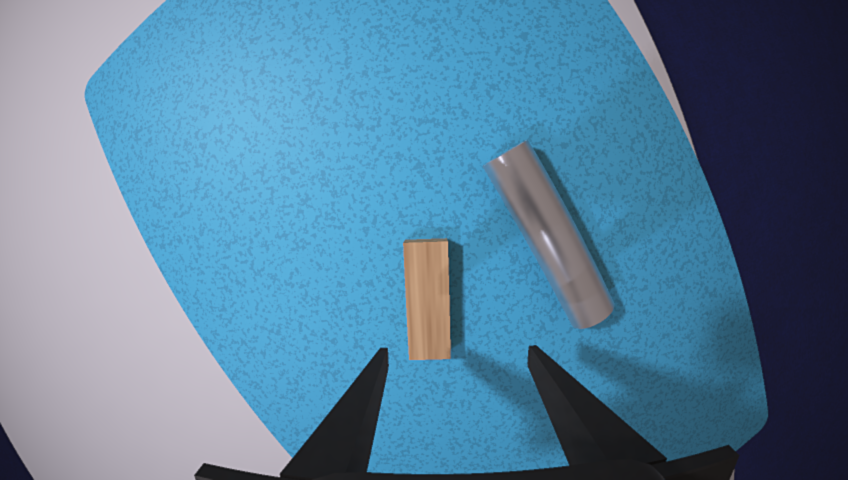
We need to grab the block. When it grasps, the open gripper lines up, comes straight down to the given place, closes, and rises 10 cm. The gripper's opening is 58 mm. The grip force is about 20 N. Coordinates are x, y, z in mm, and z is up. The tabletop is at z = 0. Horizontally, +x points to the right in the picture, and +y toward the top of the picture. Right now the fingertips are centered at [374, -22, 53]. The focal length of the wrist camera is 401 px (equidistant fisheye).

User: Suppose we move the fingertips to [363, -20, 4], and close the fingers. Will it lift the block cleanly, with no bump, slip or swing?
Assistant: Yes
